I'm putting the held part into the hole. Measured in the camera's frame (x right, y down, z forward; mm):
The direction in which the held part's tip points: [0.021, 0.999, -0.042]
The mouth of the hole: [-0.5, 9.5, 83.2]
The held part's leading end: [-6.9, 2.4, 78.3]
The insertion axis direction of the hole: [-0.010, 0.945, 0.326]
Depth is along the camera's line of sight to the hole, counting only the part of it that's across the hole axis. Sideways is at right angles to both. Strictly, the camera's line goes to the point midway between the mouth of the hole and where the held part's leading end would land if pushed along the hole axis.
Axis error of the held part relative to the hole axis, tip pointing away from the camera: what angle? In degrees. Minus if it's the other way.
-21

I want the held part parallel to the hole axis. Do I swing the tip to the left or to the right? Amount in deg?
left, 1 degree

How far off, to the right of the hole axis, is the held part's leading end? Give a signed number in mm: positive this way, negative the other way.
-7

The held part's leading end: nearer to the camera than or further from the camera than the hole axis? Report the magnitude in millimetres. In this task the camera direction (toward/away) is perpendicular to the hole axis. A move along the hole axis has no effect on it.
nearer, 2 mm
